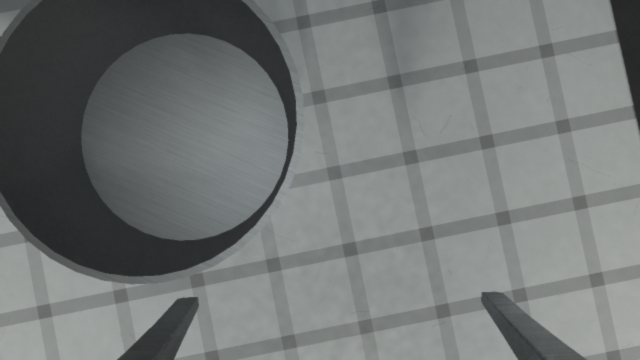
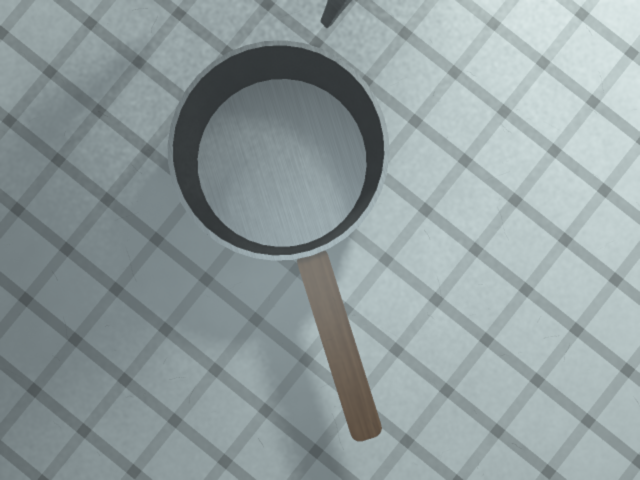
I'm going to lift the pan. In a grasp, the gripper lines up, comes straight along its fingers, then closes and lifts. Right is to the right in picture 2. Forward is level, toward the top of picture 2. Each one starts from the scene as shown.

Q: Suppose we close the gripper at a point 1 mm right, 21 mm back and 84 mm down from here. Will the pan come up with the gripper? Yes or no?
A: No

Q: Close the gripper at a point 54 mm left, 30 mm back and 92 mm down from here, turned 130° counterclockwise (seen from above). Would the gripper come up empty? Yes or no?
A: Yes

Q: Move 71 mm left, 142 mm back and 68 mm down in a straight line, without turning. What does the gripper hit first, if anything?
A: The pan

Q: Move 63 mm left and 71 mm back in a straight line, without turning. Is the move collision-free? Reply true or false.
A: true

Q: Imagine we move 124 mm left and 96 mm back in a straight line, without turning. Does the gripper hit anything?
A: No.
